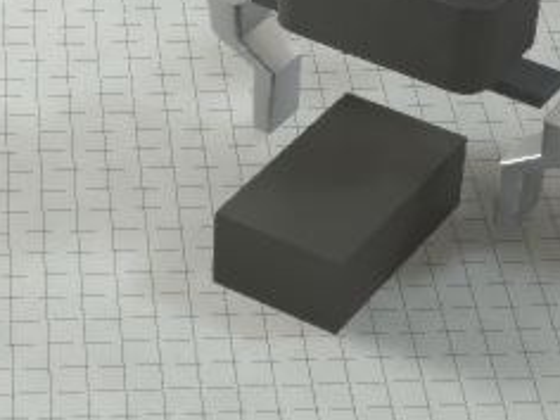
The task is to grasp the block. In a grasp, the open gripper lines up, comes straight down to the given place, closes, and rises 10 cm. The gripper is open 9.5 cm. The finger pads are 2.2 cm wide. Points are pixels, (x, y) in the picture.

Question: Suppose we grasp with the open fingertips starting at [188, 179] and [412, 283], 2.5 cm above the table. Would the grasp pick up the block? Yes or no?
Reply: Yes
